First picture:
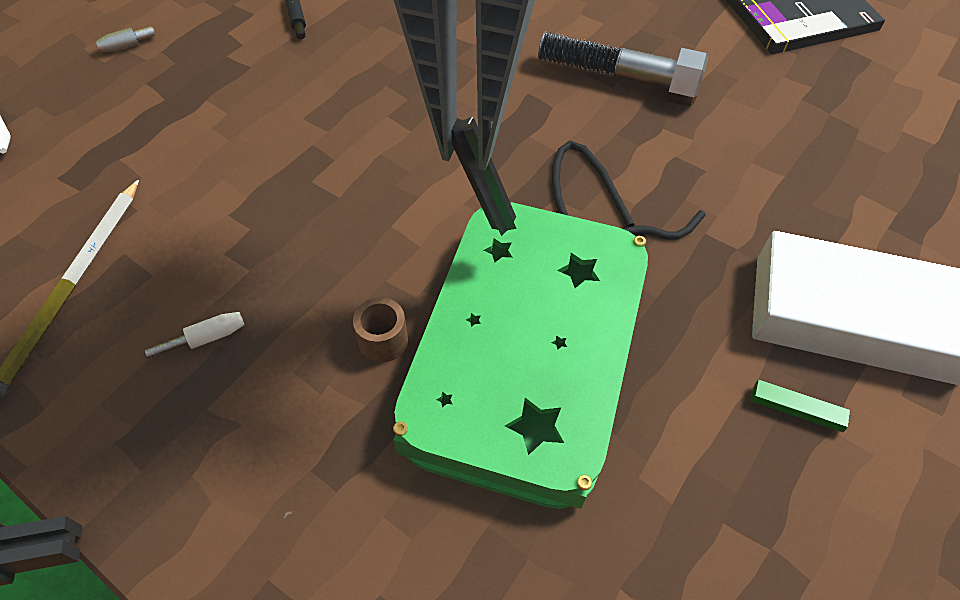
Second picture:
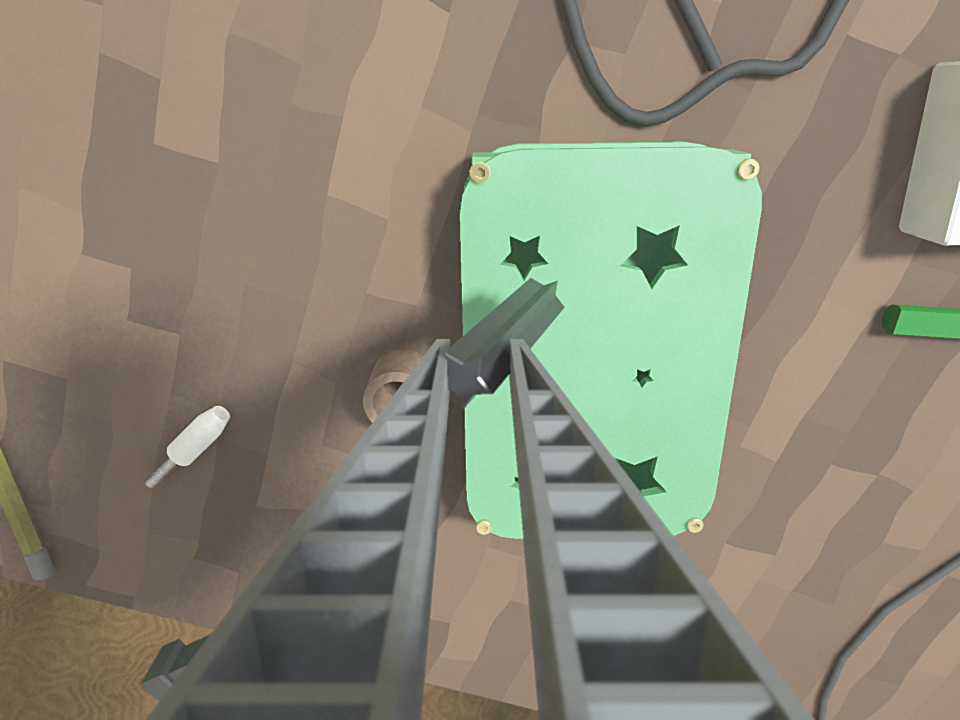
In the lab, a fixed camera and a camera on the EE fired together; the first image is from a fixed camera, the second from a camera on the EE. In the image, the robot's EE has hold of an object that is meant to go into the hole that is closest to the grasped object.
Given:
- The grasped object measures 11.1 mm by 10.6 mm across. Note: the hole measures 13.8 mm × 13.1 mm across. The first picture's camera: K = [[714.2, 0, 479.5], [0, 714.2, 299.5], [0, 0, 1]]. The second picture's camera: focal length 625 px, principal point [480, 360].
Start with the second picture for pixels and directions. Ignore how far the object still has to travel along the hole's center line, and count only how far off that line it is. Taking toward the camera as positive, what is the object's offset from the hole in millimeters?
-5.3 mm
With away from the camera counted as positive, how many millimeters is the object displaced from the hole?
5.3 mm
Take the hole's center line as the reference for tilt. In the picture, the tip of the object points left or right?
right
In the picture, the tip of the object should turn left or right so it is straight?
left
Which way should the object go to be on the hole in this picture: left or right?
left
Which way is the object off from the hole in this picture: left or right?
right
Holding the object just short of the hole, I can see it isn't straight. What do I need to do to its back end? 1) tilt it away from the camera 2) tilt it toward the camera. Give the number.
1
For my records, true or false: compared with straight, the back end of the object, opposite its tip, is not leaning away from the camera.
True
